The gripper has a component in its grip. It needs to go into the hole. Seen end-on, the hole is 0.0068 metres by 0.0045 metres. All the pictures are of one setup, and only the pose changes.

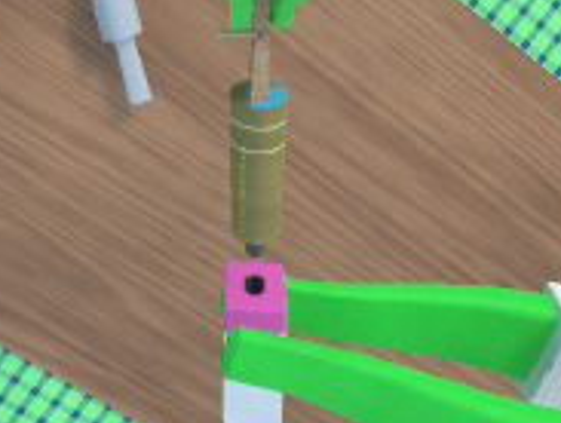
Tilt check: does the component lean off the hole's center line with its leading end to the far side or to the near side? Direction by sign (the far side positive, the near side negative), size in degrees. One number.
0
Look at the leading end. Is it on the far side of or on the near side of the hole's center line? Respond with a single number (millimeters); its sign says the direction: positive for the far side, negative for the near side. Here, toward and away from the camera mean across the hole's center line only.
0
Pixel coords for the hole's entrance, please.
(254, 284)
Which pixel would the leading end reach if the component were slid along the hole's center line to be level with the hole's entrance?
(254, 284)

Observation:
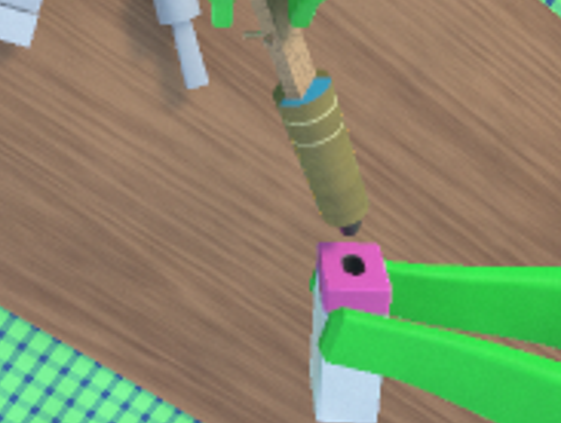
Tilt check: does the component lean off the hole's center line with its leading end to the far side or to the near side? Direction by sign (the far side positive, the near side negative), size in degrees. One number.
9
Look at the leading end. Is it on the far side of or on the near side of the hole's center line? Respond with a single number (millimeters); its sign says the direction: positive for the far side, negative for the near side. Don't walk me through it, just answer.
6
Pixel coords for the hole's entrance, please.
(353, 264)
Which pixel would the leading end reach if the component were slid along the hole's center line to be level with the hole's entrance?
(349, 247)
